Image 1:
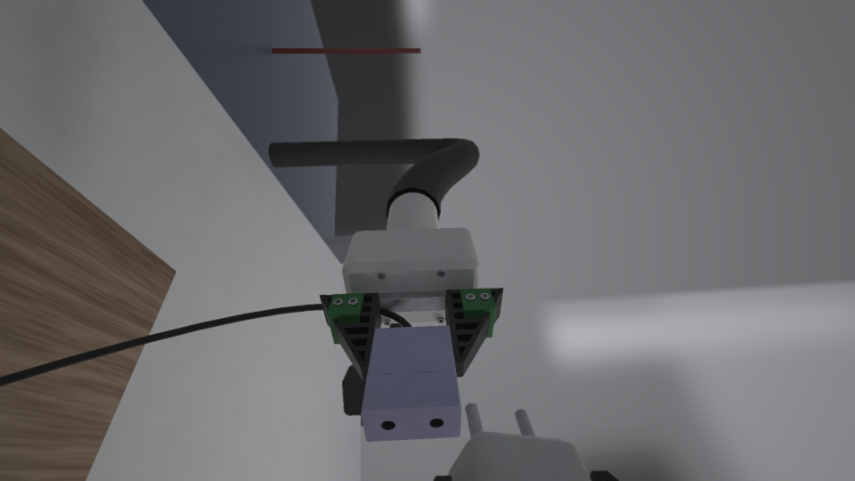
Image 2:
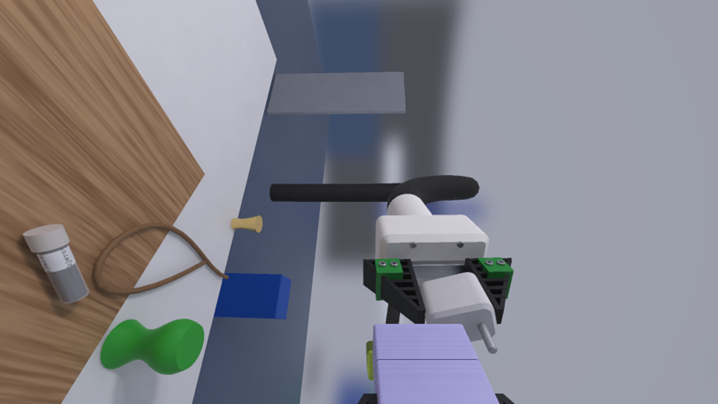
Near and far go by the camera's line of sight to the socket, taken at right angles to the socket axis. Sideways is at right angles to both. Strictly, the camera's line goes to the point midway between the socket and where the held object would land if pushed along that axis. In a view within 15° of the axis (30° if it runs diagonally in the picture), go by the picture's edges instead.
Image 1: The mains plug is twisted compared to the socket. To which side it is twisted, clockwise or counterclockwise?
Clockwise
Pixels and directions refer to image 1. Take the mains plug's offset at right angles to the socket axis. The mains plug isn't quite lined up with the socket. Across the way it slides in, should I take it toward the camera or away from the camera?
away
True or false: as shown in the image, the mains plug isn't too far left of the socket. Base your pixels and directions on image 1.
True
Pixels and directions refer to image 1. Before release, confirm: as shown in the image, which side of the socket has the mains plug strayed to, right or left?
Right
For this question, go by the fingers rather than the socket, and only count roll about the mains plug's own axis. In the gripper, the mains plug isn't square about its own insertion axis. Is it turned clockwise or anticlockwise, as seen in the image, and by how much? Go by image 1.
clockwise, 19°
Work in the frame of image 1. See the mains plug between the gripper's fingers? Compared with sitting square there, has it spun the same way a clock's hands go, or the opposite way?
It has spun the same way as a clock's hands, by 19°.
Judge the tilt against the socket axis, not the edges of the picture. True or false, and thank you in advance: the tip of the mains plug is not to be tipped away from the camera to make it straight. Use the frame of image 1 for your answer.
False
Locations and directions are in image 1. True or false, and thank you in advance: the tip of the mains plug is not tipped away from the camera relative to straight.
True
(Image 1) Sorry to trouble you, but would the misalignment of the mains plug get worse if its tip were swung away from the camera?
No
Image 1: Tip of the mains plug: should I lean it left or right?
Right.
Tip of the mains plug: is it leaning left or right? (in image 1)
Left.
